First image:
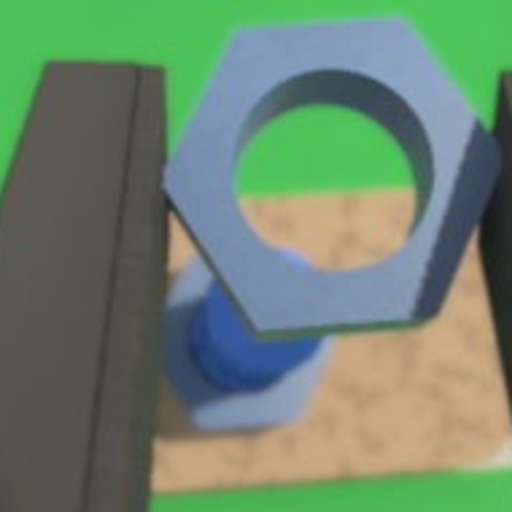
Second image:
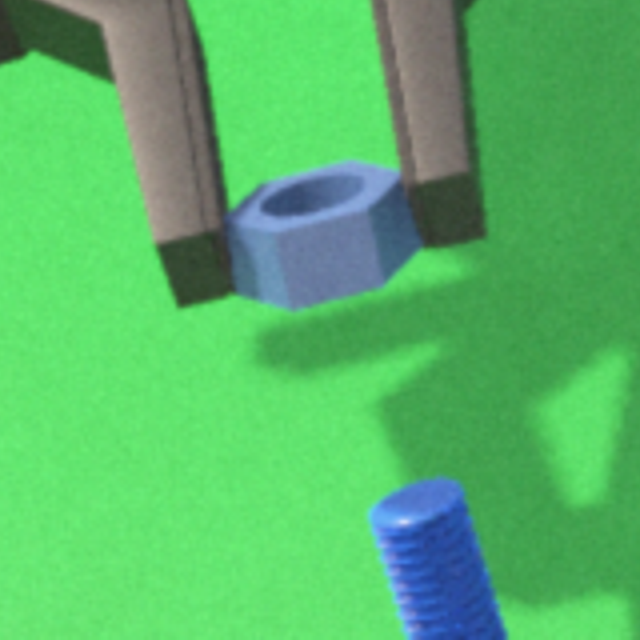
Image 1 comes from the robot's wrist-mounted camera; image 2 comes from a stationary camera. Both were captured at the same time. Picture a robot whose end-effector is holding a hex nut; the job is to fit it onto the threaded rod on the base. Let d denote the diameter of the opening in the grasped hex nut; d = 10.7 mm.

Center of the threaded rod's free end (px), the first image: (269, 309)
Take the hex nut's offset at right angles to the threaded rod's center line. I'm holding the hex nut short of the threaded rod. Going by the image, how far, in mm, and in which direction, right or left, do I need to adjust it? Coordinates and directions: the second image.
1.1 mm, right
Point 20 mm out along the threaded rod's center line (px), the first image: (297, 278)
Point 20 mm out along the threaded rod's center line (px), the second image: (358, 322)
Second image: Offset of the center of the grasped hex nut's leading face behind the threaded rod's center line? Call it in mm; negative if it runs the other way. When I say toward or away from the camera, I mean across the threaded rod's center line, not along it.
-3.9
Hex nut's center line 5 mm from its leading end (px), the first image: (329, 179)
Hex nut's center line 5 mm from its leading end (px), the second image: (320, 228)
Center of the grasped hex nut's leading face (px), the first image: (323, 194)
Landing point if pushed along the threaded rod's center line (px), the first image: (279, 256)
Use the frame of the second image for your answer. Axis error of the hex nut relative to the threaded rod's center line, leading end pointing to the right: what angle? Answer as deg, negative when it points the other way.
-4
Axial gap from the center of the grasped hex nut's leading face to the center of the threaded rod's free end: 27.1 mm
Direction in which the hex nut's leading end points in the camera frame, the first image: [0.00, 0.35, 0.94]
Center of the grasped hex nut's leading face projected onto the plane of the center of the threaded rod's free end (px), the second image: (408, 517)
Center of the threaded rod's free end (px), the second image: (414, 500)
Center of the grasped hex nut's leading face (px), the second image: (331, 274)
